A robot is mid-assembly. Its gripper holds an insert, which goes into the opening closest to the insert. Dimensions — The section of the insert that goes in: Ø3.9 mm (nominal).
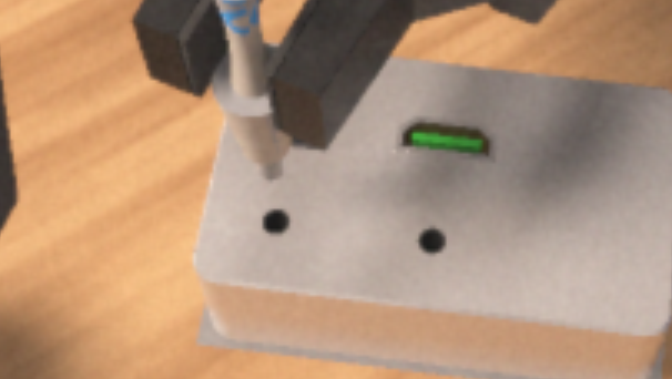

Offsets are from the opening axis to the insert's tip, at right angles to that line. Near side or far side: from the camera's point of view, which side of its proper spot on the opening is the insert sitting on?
Far side
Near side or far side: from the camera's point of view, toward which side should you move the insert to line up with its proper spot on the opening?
Near side
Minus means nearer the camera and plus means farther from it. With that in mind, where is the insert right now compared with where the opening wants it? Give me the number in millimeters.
+1.8 mm
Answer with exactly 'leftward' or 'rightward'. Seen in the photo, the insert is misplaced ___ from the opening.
rightward
